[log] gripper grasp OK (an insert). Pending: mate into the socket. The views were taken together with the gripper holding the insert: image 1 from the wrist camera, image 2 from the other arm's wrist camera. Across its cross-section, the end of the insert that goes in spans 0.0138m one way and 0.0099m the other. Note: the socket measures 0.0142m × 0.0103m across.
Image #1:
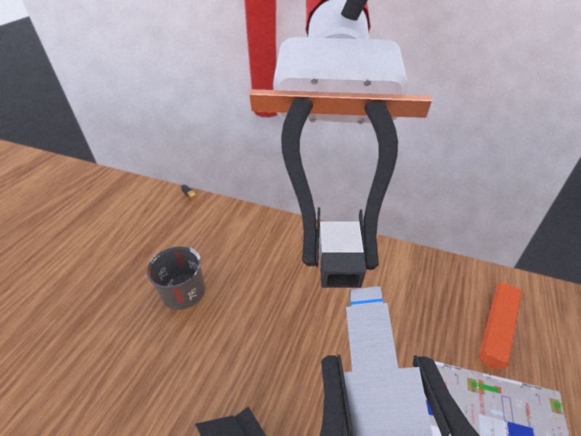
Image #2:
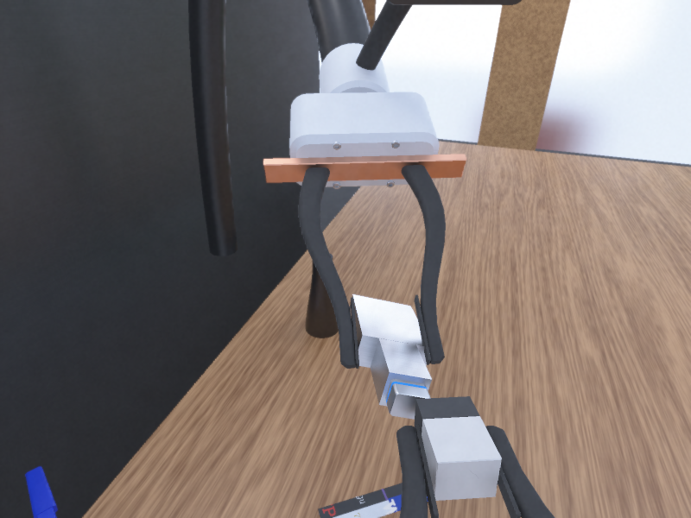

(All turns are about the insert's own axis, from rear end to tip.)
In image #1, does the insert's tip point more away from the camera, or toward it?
away
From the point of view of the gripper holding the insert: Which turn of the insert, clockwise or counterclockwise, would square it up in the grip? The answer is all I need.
clockwise
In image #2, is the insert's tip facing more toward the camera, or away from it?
toward
